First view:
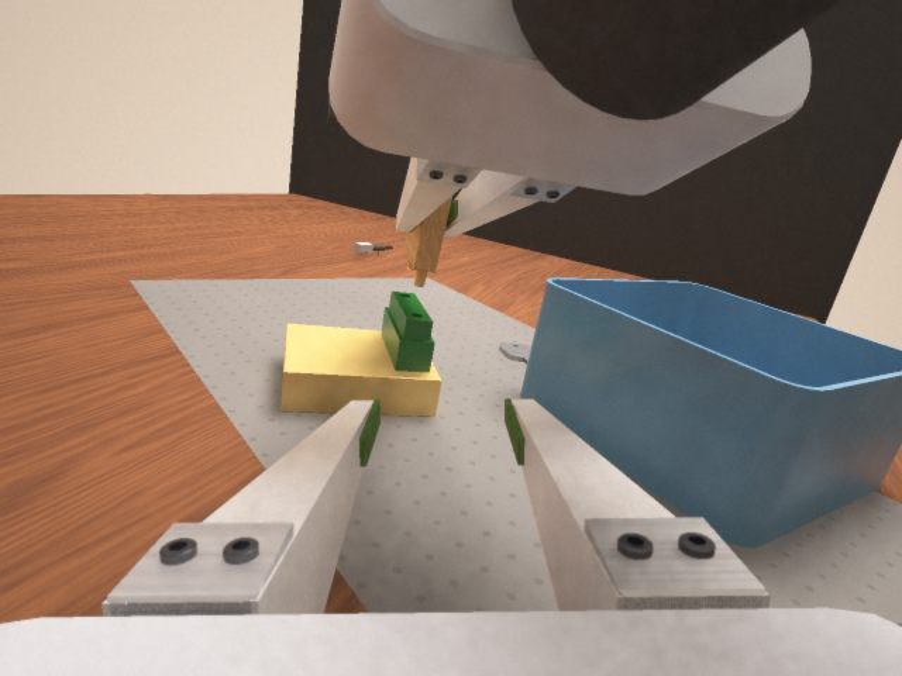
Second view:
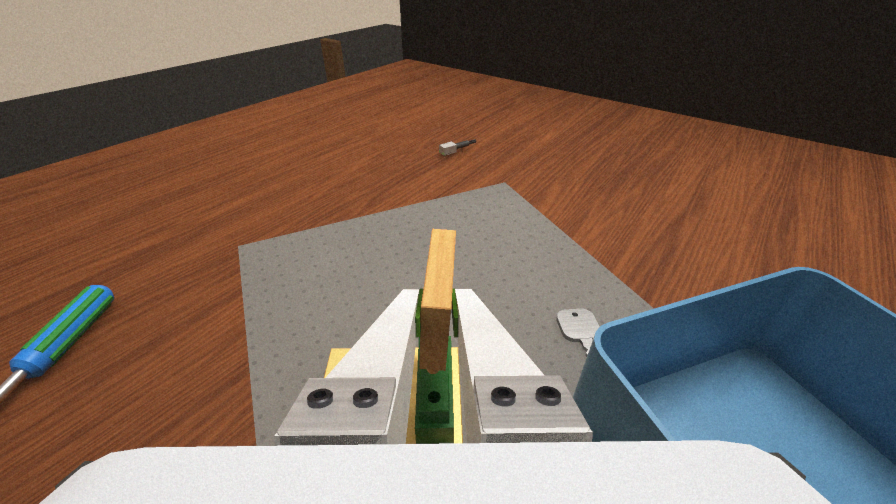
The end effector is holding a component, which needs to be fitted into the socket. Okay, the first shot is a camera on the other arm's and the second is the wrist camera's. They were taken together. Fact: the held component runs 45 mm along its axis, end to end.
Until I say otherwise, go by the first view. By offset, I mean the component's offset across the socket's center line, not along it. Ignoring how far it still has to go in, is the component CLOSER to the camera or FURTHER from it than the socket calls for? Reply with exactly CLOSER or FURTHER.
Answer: FURTHER
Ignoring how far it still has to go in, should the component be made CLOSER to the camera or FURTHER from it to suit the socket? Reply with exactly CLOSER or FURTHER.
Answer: CLOSER
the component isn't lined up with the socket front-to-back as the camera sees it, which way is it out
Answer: back, away from the camera
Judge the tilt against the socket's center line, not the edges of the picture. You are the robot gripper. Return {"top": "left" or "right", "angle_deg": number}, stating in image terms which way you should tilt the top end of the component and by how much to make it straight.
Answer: {"top": "left", "angle_deg": 3.0}
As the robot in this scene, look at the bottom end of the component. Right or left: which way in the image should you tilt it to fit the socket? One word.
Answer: right
